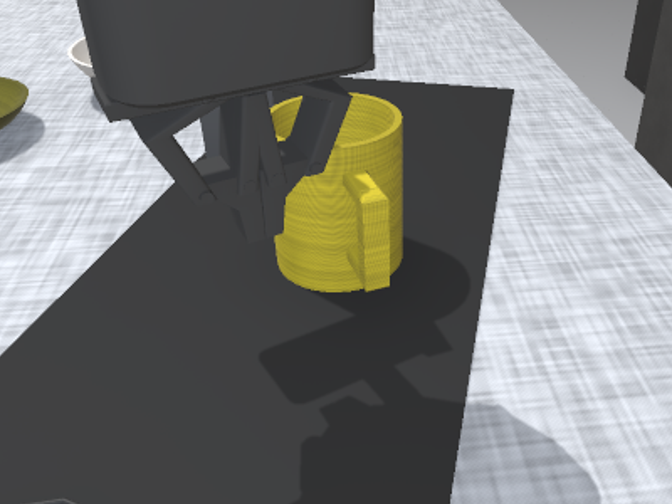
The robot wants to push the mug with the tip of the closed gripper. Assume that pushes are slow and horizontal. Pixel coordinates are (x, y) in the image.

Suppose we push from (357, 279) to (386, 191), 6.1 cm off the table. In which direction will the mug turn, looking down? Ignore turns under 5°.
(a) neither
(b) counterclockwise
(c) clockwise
b
